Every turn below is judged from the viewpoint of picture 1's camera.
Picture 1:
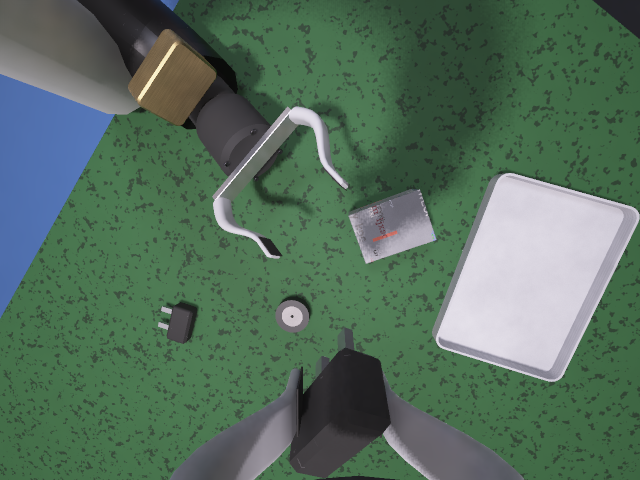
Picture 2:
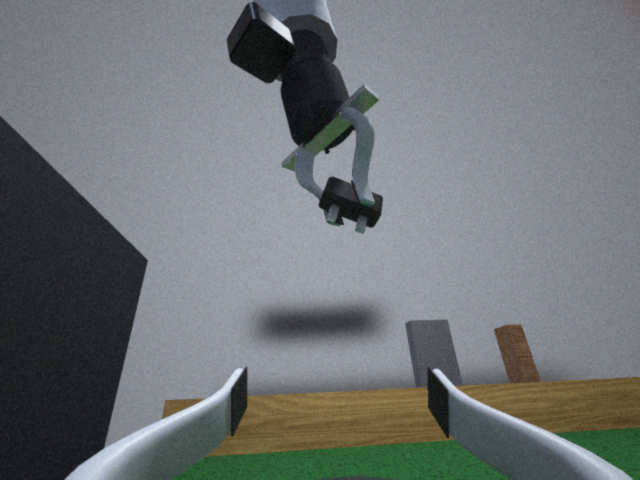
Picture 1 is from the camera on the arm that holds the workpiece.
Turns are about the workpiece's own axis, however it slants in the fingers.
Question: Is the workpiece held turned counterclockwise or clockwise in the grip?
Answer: Clockwise
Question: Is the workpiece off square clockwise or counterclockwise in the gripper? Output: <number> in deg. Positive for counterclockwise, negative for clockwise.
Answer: -27
